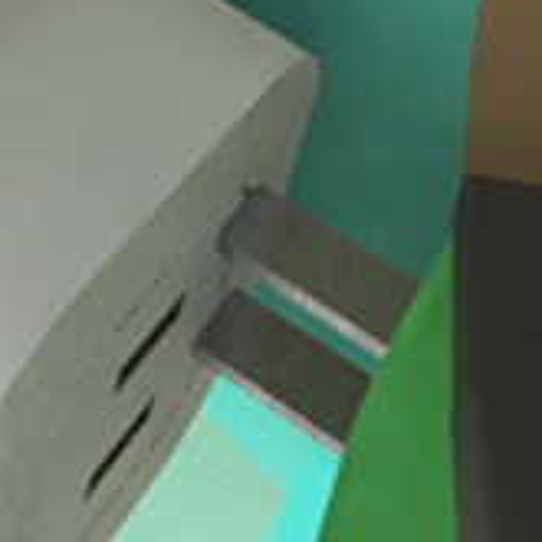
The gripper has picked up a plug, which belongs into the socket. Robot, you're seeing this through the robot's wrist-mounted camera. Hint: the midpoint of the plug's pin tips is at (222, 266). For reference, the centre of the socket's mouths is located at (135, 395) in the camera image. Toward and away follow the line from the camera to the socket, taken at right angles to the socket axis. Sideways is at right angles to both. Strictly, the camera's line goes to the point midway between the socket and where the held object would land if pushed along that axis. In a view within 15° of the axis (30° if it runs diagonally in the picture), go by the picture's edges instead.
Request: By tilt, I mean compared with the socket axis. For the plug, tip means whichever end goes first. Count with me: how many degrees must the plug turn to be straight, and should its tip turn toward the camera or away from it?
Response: 2 degrees, toward the camera.

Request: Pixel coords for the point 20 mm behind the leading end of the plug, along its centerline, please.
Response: (427, 401)

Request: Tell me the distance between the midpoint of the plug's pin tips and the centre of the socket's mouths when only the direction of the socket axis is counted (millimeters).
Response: 0.4 mm

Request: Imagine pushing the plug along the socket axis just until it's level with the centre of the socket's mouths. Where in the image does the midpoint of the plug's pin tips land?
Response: (218, 264)

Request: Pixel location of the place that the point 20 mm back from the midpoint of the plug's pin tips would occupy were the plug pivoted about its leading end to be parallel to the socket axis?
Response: (424, 408)

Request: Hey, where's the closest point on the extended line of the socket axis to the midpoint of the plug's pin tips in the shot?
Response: (139, 398)

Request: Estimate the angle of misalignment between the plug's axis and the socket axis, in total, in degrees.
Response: 2°
